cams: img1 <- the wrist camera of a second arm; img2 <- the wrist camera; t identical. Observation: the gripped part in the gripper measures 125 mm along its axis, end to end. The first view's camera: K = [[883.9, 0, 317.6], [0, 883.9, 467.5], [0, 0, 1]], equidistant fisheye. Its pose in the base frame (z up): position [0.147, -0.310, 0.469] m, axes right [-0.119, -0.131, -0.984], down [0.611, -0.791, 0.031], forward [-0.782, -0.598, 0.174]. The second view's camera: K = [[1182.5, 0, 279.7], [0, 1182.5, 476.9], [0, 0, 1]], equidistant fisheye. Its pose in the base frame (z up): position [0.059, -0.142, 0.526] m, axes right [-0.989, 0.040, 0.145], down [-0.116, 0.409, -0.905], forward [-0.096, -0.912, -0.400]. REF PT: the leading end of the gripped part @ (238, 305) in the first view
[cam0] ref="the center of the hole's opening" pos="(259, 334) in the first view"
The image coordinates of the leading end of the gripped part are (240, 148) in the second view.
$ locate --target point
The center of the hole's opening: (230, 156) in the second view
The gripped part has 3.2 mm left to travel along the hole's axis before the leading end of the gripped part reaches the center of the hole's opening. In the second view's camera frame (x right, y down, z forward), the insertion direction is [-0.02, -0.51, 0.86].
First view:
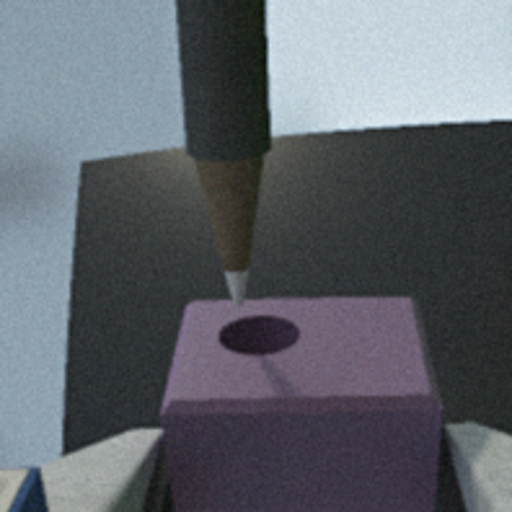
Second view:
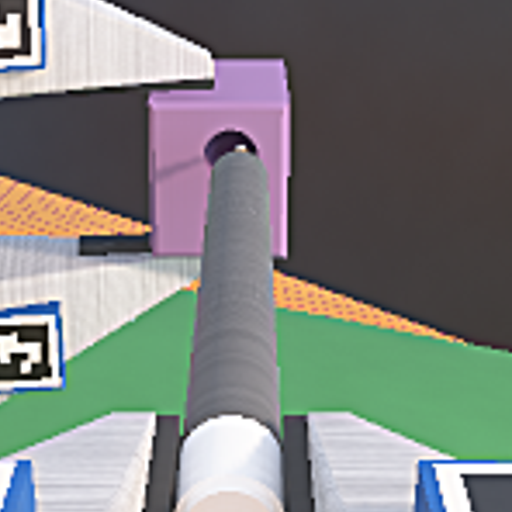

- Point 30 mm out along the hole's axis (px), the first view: (246, 92)
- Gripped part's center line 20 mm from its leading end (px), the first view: (228, 147)
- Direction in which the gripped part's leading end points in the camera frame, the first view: [0.01, 0.79, 0.61]
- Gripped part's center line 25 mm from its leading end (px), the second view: (238, 187)
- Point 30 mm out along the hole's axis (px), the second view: (227, 205)
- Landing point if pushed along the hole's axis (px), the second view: (240, 143)
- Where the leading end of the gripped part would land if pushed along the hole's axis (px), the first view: (240, 328)
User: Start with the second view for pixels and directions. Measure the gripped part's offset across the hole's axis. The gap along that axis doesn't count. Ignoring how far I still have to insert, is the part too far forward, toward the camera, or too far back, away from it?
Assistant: It's too far forward.
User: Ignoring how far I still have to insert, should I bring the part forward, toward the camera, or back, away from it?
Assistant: I should bring it back.
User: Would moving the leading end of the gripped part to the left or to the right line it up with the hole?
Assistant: Left
